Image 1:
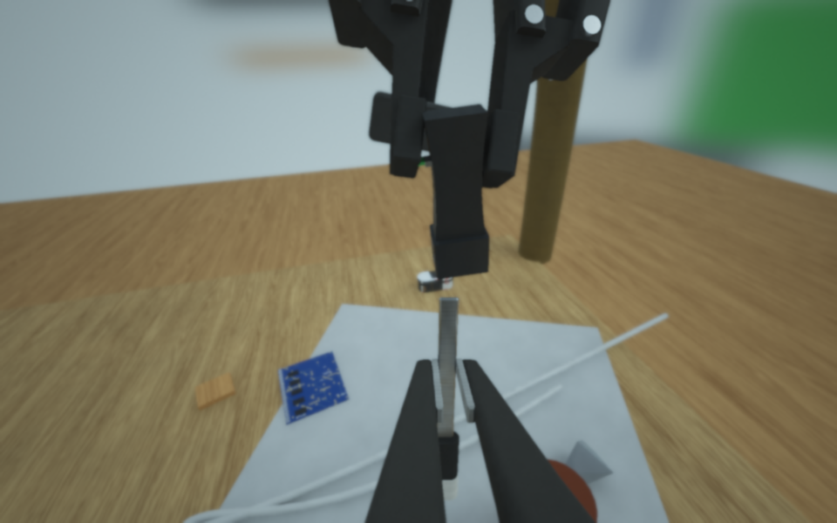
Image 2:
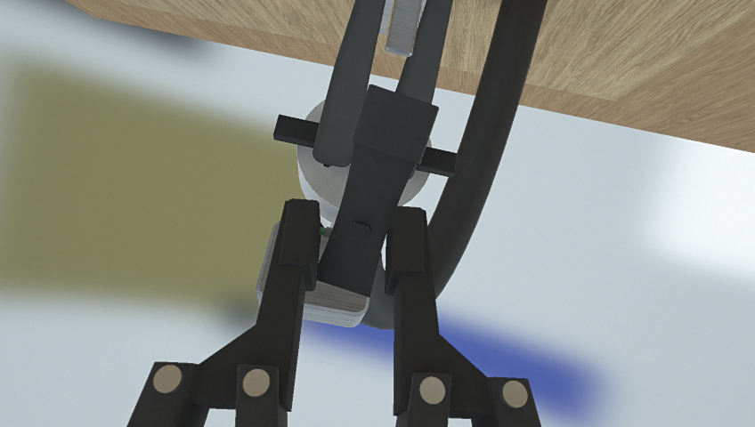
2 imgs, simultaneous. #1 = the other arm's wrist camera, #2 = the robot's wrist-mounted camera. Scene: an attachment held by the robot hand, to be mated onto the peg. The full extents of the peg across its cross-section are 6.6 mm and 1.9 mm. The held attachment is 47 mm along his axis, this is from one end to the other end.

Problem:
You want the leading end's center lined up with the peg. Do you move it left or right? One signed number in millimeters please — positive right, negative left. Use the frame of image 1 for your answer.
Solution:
-3.1
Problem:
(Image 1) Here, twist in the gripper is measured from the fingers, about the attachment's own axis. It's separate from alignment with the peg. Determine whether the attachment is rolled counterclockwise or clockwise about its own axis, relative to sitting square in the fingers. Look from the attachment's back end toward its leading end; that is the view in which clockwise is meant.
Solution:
counterclockwise
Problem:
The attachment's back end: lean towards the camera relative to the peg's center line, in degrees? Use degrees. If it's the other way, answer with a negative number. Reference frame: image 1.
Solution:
+21
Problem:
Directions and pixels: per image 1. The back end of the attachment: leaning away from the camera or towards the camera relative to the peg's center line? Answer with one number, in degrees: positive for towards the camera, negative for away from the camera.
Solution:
+21
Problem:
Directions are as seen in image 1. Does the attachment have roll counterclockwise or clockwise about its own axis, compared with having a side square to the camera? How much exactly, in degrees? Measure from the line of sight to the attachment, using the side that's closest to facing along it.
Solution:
counterclockwise, 9°
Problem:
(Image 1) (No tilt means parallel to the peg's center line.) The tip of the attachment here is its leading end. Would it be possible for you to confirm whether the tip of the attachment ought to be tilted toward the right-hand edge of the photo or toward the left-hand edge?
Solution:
It ought to be tilted toward the left-hand edge.
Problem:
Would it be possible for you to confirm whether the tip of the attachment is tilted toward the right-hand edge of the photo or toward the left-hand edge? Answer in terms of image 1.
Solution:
It is tilted toward the right-hand edge.
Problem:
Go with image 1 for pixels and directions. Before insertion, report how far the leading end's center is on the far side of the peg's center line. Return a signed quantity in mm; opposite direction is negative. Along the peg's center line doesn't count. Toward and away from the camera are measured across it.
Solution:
+1.2
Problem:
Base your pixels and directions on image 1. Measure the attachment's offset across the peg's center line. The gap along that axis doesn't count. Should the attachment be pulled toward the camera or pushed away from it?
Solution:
pulled
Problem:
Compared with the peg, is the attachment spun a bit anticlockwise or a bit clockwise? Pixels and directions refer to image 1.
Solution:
anticlockwise
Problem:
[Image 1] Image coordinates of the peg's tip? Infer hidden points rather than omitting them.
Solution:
(449, 297)
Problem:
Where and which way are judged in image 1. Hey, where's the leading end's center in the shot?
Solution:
(459, 265)
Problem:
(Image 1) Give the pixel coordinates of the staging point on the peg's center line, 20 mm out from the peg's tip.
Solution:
(450, 239)
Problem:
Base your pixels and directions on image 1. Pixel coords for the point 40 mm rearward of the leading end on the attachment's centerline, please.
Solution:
(454, 141)
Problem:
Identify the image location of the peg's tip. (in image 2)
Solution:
(398, 53)
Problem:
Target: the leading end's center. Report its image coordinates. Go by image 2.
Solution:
(404, 98)
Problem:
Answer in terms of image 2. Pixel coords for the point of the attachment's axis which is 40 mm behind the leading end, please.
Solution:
(351, 256)
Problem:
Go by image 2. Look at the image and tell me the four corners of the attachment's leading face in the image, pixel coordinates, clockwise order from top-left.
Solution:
(369, 82), (440, 106), (435, 111), (371, 90)
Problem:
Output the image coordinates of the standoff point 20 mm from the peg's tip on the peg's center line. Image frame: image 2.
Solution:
(383, 131)
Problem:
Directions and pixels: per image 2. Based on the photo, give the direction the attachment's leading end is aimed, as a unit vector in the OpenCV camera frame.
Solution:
[0.31, -0.94, -0.15]
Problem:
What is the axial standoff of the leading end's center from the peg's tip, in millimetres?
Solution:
11.2 mm
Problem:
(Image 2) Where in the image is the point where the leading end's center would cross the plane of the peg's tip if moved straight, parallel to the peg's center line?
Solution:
(412, 54)
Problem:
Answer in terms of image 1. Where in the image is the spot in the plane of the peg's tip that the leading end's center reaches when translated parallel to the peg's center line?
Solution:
(458, 296)
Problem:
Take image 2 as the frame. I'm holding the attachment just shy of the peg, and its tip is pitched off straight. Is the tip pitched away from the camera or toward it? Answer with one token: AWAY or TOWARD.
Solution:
TOWARD
